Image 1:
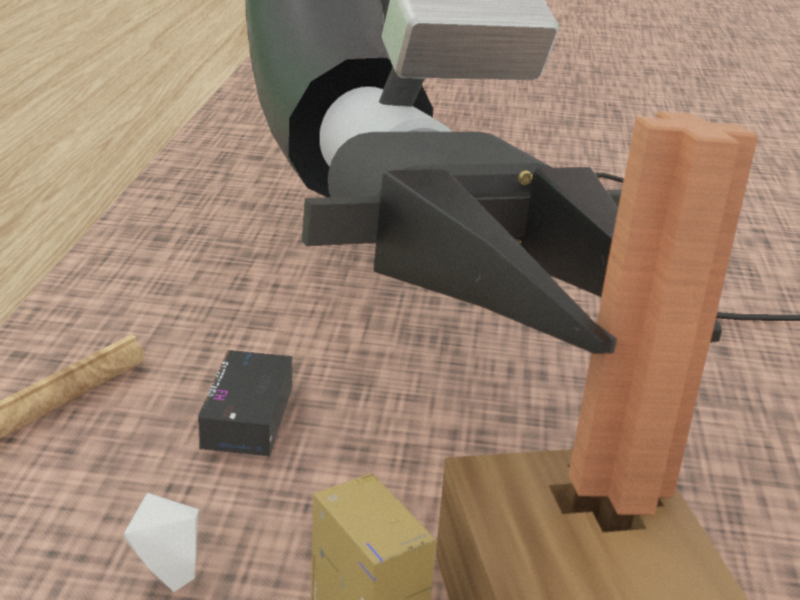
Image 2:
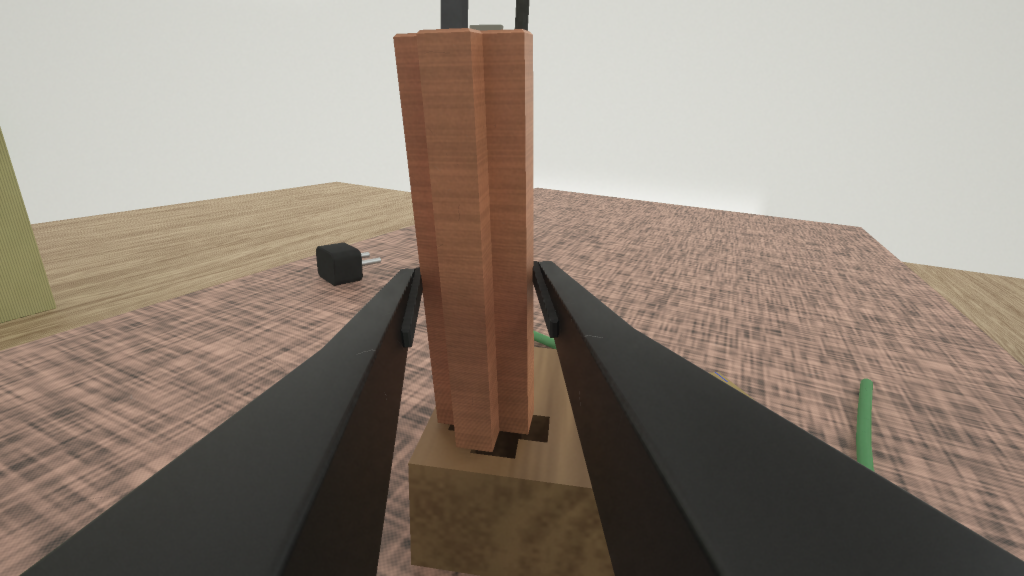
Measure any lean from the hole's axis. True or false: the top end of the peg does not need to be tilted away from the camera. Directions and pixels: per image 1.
True
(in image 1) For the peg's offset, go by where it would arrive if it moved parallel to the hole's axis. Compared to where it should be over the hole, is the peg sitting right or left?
right
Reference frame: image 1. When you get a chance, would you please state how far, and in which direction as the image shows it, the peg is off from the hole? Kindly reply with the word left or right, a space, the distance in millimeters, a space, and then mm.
right 3.6 mm
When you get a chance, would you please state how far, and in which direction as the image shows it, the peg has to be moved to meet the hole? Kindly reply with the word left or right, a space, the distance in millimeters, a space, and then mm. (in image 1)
left 3.6 mm
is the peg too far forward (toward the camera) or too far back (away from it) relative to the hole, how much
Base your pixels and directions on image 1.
too far back, 2.7 mm
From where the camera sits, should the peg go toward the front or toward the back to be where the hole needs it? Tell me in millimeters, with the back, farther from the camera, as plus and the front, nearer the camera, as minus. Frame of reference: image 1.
-2.7 mm
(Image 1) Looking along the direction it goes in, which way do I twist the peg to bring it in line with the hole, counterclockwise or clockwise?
Twist it 4° counterclockwise.
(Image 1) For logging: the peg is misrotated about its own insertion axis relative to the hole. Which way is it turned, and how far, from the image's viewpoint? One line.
clockwise 4 degrees
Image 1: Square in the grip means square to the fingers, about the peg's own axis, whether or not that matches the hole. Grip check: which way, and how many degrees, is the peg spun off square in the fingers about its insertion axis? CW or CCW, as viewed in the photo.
CW 17°
